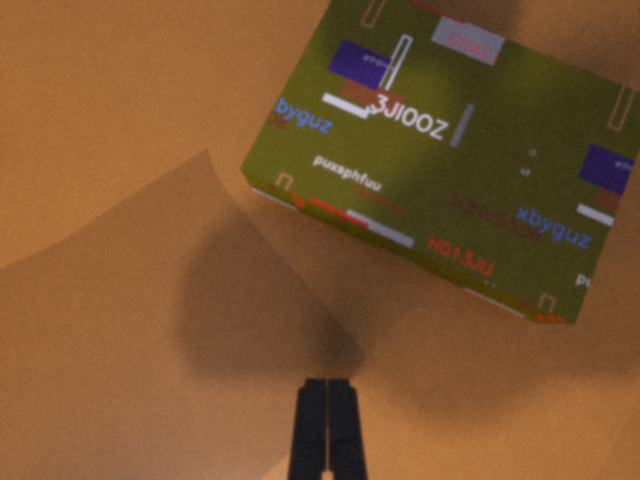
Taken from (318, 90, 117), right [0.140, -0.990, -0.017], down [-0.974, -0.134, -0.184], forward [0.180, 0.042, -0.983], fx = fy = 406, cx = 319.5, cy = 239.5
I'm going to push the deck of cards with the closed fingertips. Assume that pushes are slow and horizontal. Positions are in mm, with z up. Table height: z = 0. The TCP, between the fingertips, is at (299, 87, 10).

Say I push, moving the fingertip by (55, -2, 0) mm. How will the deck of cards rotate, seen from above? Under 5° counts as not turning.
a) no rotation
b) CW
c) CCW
b

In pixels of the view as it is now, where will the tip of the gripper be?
(360, 184)
